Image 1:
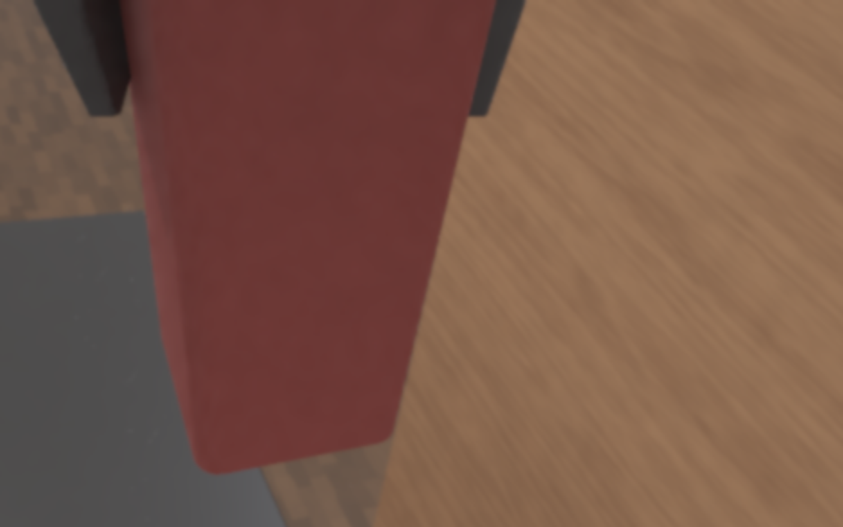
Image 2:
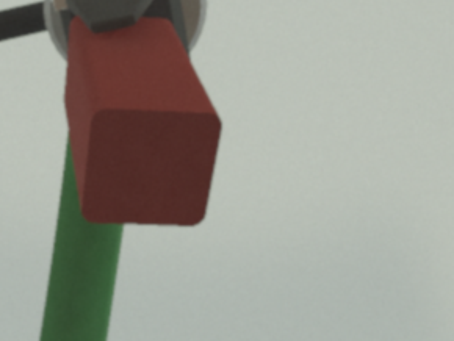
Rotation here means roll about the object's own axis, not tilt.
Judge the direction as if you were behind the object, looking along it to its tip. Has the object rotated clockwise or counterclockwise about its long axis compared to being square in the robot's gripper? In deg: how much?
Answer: 17° counterclockwise
